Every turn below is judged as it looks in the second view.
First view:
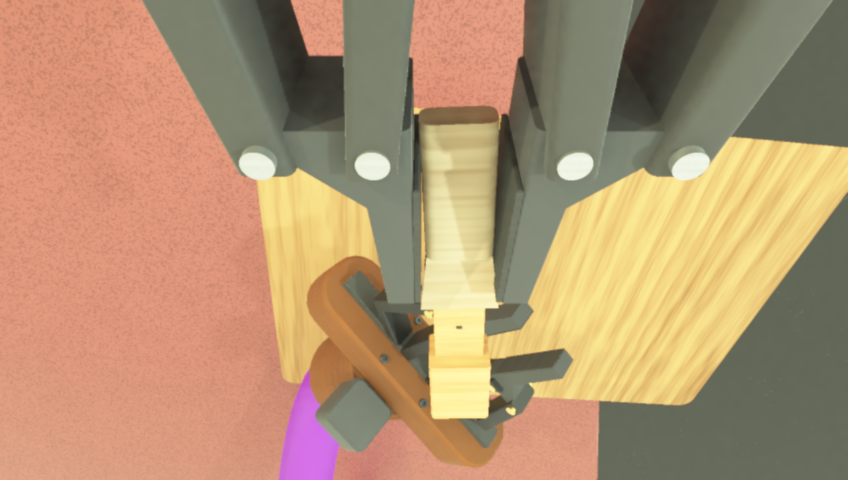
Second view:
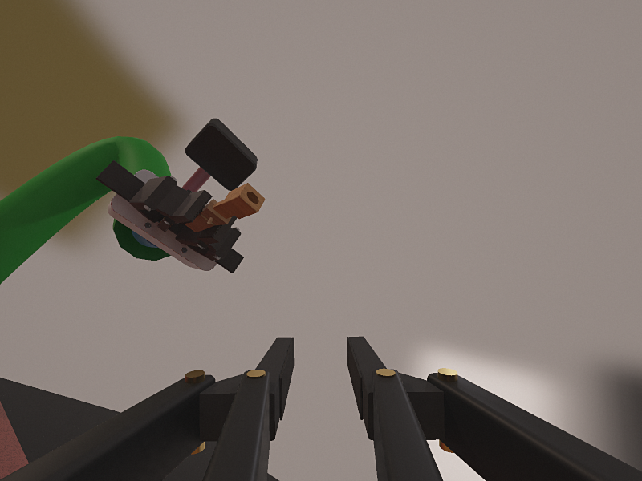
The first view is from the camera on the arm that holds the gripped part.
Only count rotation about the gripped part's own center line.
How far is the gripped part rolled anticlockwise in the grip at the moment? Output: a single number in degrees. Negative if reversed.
+1
